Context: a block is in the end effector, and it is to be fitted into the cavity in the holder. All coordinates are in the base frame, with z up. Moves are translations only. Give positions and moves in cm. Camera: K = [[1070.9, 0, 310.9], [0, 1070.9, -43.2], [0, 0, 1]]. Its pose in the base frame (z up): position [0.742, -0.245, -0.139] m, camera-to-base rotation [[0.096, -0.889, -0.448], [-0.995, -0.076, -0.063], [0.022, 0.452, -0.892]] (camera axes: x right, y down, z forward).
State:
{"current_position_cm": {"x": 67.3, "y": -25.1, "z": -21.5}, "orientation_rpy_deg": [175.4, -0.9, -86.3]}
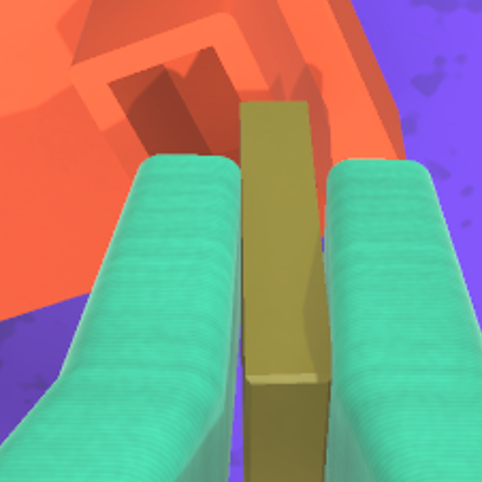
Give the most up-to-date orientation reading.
[175.4, -0.9, -86.3]
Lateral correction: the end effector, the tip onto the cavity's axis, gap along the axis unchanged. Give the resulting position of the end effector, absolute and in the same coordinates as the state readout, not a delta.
{"x": 67.3, "y": -24.4, "z": -21.5}
